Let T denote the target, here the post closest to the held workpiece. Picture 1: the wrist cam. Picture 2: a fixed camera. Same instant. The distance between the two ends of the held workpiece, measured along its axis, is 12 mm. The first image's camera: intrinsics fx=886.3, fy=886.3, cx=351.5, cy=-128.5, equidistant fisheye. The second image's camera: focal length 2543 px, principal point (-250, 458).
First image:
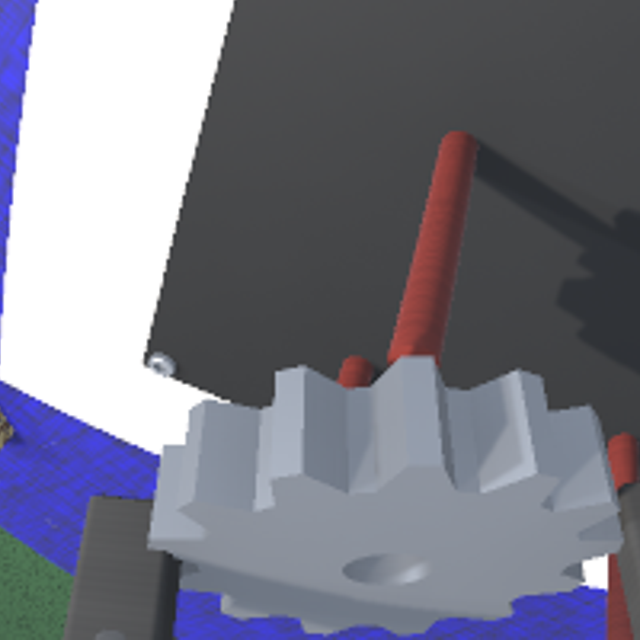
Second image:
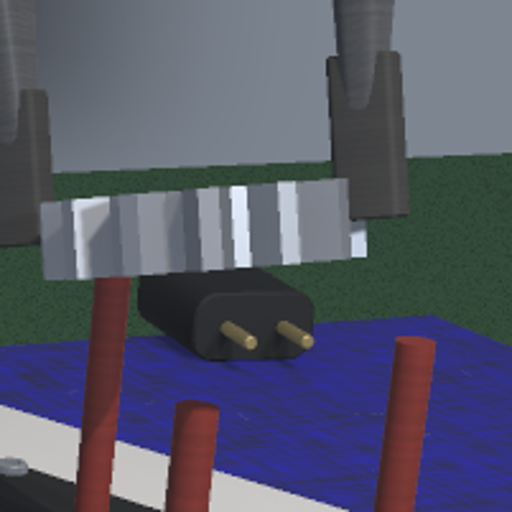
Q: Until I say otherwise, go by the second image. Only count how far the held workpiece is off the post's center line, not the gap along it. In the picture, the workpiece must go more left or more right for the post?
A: More right
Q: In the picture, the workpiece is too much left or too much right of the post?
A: Too much left
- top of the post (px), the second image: (197, 406)
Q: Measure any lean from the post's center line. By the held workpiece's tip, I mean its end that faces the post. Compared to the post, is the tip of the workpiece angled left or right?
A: Right.
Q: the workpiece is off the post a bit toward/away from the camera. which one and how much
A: toward, 3.7 mm
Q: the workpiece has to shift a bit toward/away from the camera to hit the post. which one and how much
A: away, 3.7 mm
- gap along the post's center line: 23.6 mm
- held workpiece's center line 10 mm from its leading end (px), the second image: (199, 204)
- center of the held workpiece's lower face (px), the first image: (384, 477)
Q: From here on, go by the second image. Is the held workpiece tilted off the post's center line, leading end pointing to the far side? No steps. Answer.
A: no
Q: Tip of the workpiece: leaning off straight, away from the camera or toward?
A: Toward
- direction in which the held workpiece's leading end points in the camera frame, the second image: [0.08, 0.99, 0.08]
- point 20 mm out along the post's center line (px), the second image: (210, 285)
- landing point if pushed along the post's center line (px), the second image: (188, 412)
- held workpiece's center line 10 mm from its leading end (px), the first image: (387, 553)
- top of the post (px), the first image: (413, 362)
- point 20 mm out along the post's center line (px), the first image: (387, 473)
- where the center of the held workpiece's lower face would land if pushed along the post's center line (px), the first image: (416, 343)
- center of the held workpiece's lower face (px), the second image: (203, 268)
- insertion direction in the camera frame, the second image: [-0.05, 0.95, 0.31]
